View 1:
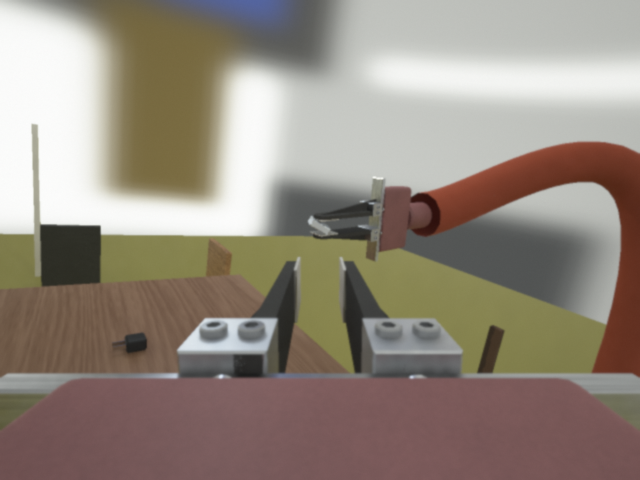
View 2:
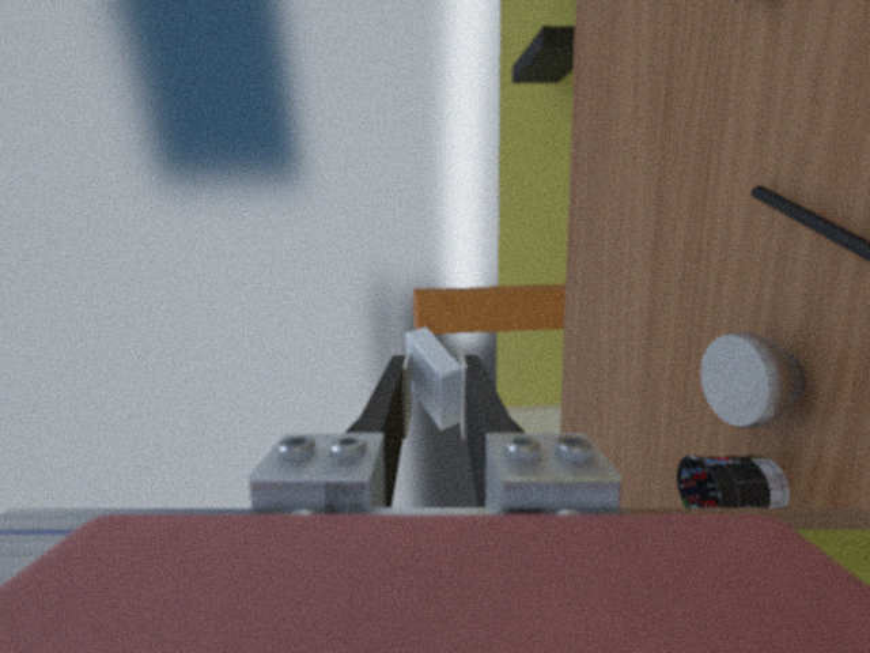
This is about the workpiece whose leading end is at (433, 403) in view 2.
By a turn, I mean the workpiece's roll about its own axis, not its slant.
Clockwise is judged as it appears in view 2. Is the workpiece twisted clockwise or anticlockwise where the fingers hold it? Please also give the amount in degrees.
anticlockwise, 29°
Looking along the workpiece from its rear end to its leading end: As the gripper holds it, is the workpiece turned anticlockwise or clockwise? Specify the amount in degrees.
anticlockwise, 29°
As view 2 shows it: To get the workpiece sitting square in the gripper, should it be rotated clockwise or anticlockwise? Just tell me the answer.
clockwise
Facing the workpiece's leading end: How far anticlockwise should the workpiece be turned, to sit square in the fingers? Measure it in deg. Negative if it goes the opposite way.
29
